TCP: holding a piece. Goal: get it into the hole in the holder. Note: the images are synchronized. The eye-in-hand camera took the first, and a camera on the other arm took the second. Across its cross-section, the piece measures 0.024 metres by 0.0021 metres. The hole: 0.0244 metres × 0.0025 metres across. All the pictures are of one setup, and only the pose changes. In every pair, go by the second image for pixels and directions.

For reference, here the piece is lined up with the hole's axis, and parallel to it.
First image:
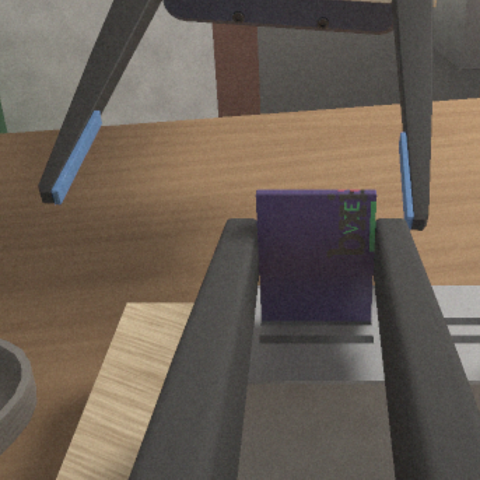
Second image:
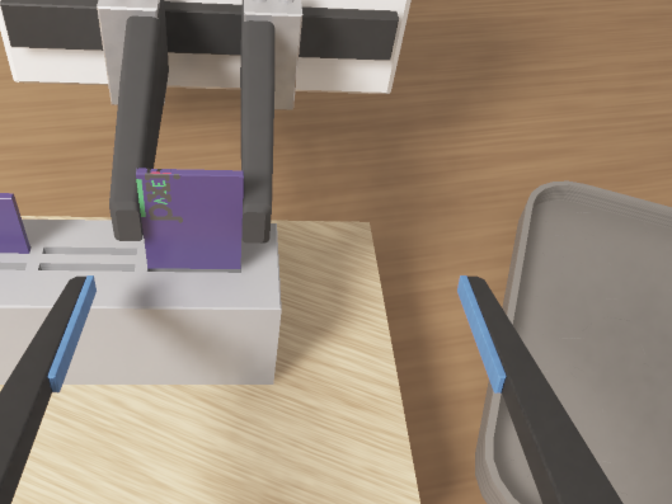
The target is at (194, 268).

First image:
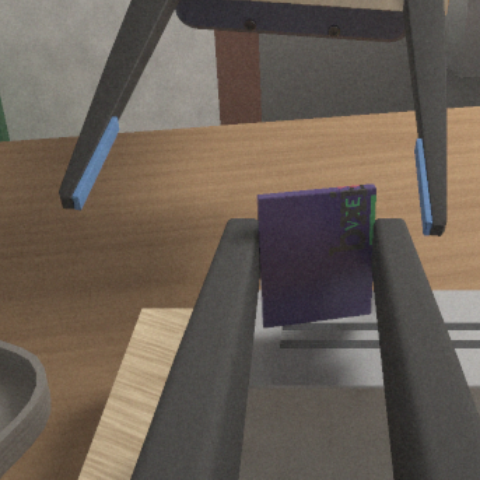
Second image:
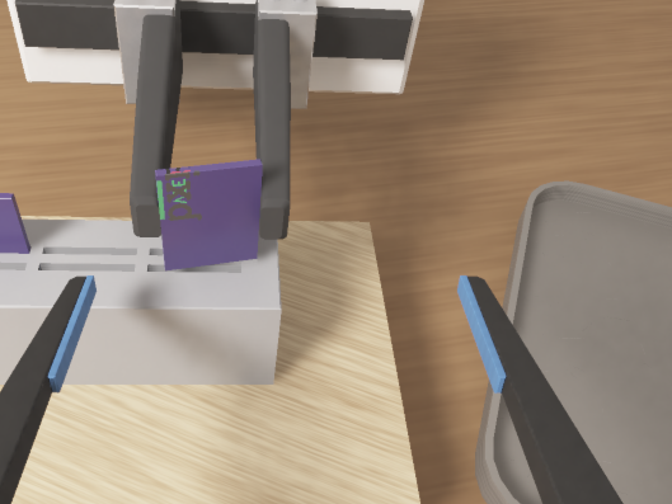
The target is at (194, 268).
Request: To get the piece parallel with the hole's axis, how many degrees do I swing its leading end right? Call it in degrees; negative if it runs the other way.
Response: 0
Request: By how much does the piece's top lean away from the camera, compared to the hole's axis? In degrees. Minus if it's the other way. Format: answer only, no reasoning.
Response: 0
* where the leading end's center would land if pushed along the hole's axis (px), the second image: (211, 268)

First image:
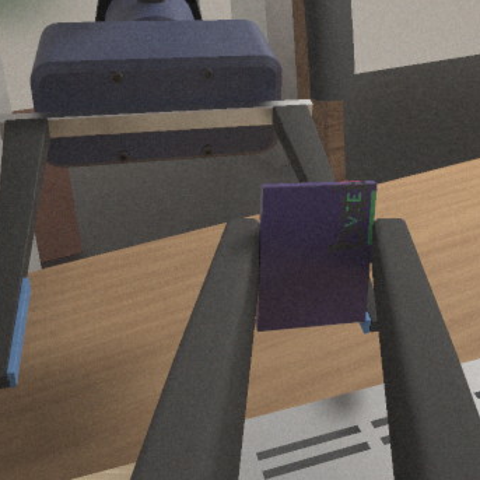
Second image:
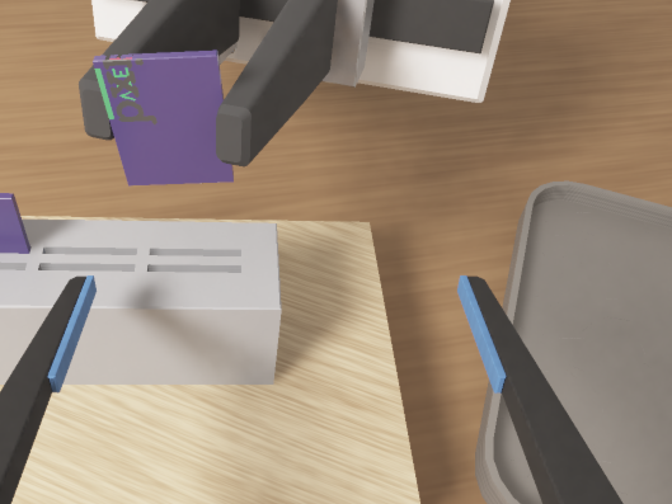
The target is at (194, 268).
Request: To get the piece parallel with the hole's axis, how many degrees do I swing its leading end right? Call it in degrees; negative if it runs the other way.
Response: -7
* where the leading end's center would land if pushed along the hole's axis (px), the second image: (186, 268)

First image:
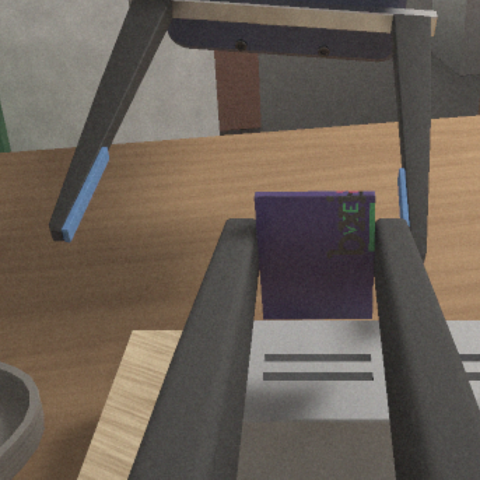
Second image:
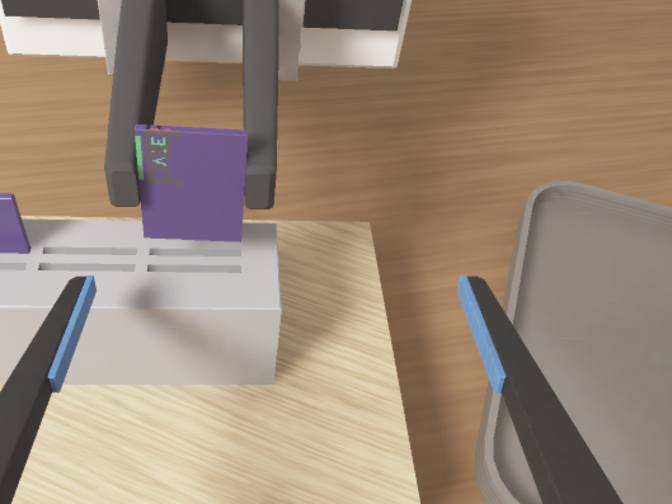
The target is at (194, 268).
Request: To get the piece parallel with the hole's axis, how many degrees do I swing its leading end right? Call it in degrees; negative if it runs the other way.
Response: 1
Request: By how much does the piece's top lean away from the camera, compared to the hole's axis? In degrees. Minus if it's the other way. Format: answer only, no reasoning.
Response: 2
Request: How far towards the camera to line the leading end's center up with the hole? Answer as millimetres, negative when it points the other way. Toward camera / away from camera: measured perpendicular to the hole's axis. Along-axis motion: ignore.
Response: 0
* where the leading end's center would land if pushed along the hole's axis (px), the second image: (194, 269)
